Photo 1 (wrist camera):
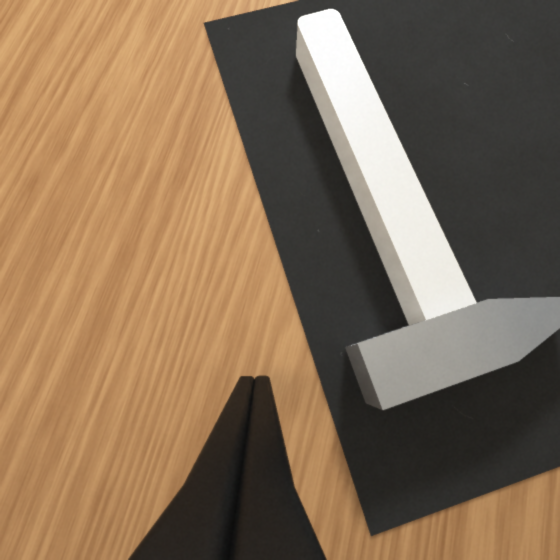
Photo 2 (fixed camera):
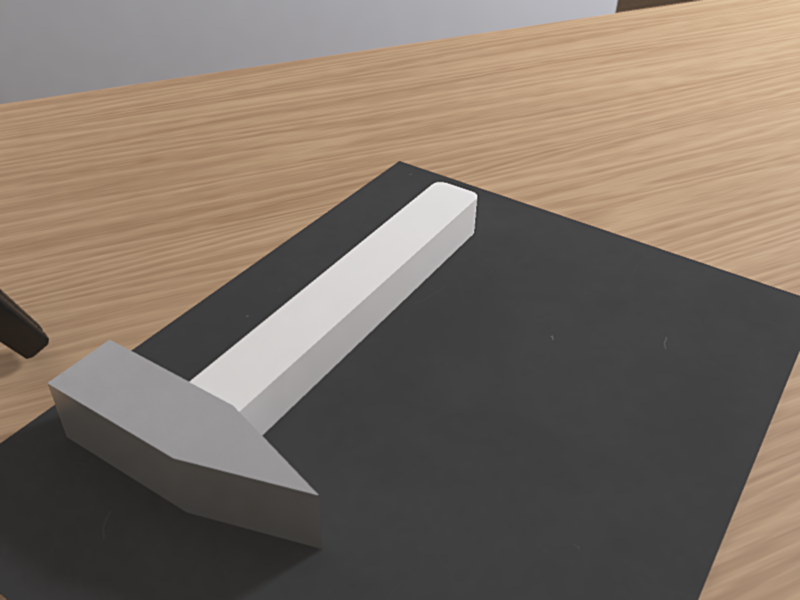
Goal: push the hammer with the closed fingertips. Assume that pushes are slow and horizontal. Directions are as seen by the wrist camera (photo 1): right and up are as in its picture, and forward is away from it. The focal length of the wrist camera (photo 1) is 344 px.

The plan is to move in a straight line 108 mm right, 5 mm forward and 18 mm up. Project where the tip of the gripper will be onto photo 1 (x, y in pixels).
(496, 342)

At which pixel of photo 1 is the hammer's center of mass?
(440, 323)

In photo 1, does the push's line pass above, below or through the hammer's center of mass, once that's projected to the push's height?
Below it

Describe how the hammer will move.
It slides, and turns counterclockwise by about 35° (seen from above).
